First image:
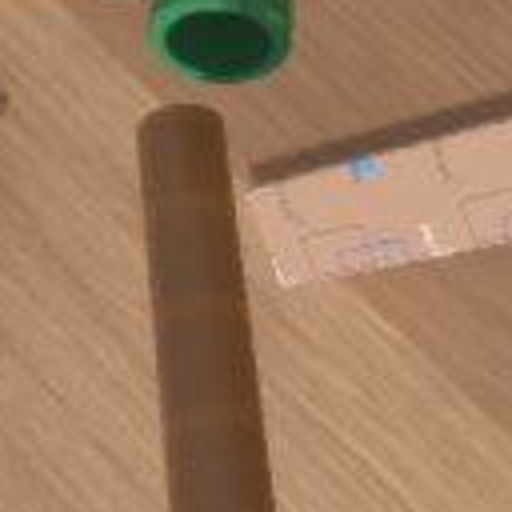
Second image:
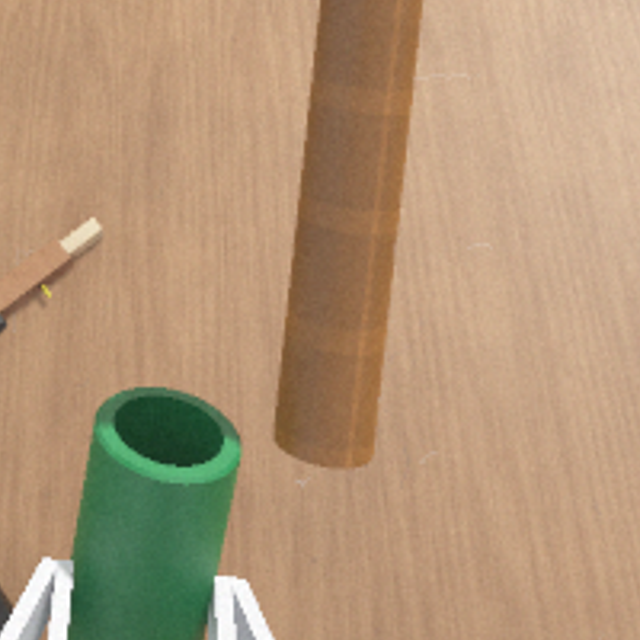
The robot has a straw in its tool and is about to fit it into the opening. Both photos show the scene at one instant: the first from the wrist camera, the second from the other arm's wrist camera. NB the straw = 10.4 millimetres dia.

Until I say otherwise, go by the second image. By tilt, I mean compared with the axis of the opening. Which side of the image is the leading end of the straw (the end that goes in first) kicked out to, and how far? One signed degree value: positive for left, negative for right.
-5°
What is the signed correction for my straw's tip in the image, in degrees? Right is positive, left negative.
-5°
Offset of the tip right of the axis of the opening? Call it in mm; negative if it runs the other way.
15.8
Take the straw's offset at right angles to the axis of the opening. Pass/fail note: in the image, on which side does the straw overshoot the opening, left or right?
Right
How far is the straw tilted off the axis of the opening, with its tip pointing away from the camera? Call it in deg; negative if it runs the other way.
-9
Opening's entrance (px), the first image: [218, 43]
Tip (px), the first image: [180, 129]
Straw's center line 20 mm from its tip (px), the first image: [197, 283]
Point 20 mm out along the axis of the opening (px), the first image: [204, 205]
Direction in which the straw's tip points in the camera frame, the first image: [-0.11, -0.81, 0.57]
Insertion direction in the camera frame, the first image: [0.07, -0.82, 0.57]
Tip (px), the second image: [322, 443]
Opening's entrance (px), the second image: [168, 429]
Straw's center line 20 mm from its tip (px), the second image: [343, 254]
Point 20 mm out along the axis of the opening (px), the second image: [201, 254]
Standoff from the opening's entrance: 1.1 mm
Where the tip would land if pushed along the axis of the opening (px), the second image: [320, 452]
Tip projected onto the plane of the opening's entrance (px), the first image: [180, 121]
